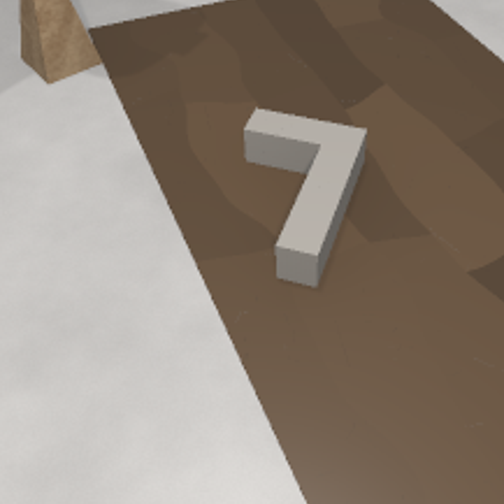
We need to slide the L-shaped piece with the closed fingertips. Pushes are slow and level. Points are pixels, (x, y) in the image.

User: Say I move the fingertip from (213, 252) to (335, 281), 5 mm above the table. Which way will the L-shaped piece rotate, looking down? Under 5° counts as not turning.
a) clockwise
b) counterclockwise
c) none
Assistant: b
